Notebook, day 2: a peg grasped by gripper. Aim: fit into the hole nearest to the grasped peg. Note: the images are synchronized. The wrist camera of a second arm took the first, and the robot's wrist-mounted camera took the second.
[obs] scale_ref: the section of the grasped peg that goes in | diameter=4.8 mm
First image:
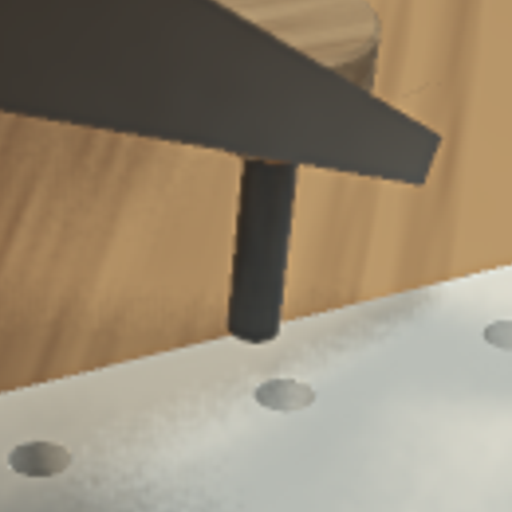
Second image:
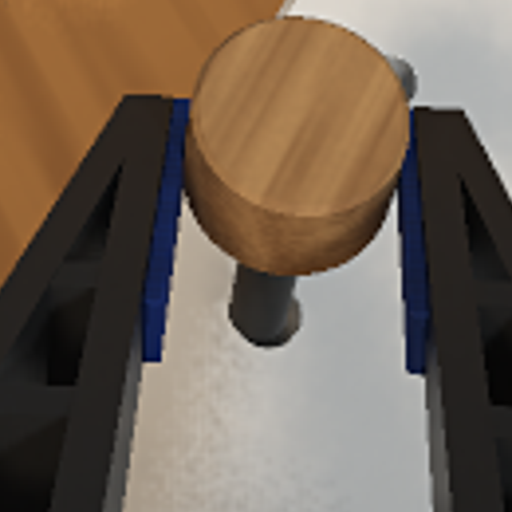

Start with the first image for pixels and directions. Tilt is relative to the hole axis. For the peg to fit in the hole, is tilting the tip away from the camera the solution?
No
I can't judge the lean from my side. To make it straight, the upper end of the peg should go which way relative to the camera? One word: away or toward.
away
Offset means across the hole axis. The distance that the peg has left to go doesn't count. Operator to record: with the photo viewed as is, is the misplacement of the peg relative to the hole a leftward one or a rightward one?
Leftward
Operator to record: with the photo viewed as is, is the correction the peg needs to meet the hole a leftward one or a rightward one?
Rightward
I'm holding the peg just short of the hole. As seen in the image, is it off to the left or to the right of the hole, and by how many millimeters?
To the left, 3 mm
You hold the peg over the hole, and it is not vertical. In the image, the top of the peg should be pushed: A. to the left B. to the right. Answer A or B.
A
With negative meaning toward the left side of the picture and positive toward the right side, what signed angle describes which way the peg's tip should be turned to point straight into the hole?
+4°
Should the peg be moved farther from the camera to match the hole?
Yes
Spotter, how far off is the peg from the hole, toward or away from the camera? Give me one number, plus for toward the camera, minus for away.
+3 mm
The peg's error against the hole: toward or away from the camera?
Toward
